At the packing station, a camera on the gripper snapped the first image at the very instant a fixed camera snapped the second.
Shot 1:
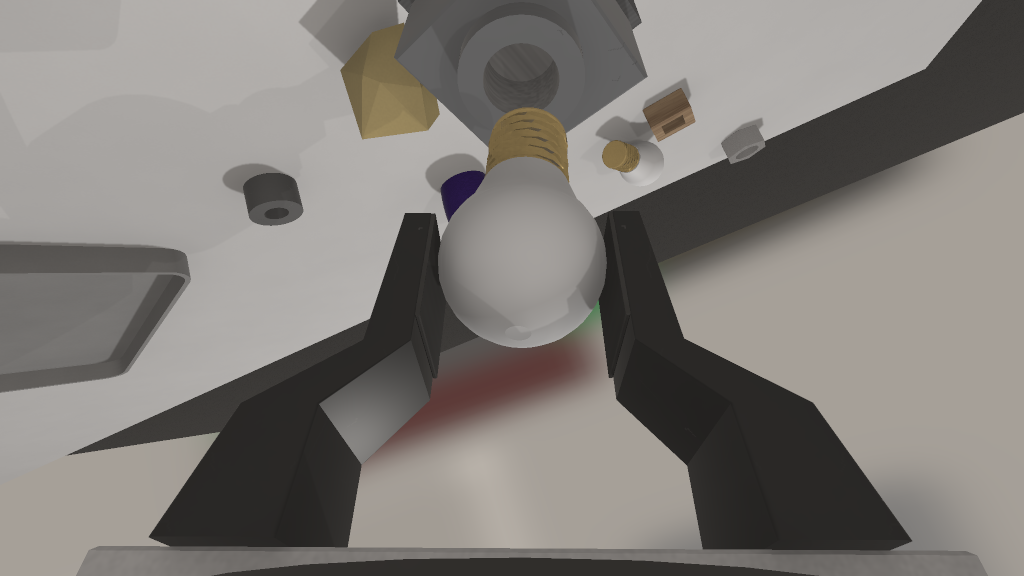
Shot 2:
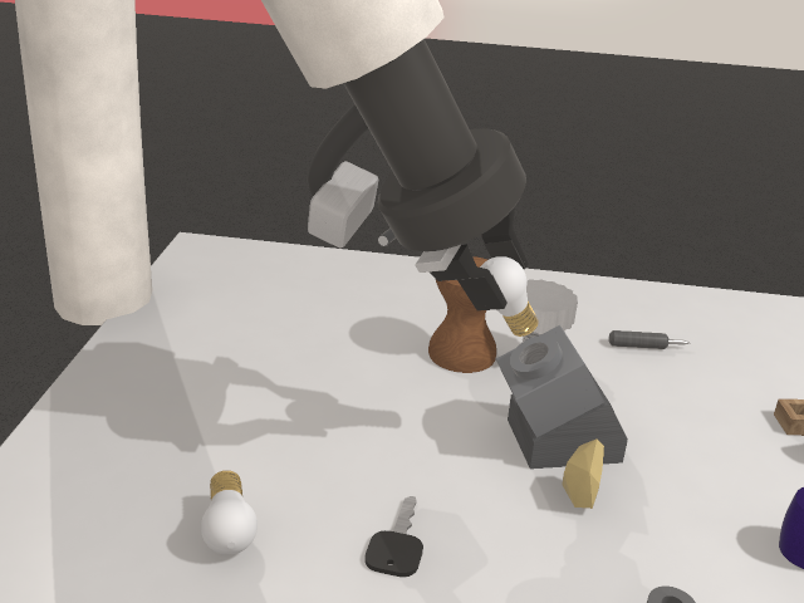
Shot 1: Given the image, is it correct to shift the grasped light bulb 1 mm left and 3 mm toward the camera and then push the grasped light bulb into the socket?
No. Swing the grasped light bulb's tail end 3° right, pivoting on its leading end. Then make that move, and slide it straight in.
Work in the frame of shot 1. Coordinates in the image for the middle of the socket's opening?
(521, 81)
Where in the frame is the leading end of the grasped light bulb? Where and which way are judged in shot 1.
(528, 140)
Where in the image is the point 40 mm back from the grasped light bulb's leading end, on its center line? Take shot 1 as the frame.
(520, 285)
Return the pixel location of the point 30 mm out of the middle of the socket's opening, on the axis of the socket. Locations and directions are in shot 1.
(521, 159)
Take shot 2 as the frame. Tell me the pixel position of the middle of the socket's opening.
(533, 353)
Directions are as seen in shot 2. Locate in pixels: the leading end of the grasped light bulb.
(525, 326)
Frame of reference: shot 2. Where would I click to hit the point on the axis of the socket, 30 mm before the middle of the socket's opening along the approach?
(513, 315)
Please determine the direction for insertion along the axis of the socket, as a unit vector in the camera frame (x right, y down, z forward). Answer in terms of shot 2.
[0.45, 0.74, 0.50]
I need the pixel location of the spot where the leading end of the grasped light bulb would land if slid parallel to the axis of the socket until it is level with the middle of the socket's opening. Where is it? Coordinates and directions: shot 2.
(538, 351)
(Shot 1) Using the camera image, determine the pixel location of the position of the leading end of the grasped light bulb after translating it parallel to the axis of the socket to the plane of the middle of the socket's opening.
(527, 92)
